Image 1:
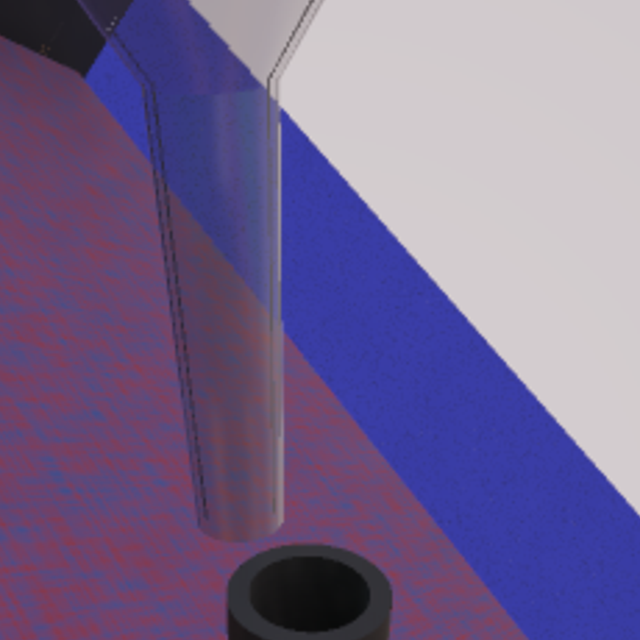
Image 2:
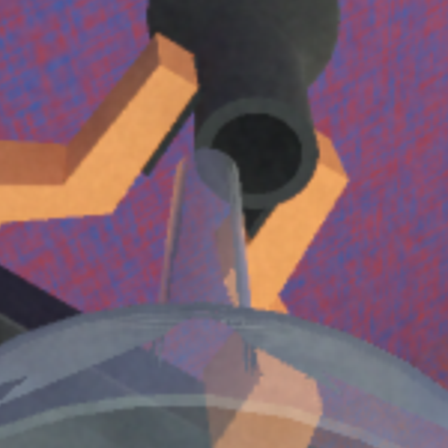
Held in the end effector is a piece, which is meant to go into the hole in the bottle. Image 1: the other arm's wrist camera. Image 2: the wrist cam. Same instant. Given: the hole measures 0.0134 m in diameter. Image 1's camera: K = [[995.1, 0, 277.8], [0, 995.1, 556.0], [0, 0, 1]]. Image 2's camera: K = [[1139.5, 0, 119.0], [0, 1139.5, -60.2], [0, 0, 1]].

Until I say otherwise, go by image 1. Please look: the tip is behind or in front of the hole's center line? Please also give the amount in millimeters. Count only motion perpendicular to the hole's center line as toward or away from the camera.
in front, 1.8 mm
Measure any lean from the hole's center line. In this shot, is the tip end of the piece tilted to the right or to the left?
It's tilted to the right.
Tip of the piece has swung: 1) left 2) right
2
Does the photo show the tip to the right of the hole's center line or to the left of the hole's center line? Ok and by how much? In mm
left, 7.3 mm
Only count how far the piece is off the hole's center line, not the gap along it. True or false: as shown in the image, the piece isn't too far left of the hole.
False
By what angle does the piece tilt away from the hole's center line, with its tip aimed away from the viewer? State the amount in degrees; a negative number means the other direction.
-2
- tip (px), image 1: [240, 518]
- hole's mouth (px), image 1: [309, 592]
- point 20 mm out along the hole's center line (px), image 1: [314, 432]
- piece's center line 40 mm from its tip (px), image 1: [211, 89]
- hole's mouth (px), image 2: [256, 154]
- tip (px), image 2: [207, 177]
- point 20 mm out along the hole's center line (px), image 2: [263, 229]
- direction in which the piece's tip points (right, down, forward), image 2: [0.08, -0.26, 0.96]
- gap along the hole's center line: 10.9 mm
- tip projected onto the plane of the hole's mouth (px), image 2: [206, 139]
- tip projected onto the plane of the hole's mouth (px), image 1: [241, 602]
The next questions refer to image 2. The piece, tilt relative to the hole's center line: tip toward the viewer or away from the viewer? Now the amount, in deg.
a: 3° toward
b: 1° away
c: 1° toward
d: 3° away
d
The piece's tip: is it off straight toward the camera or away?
Away, by 3°.
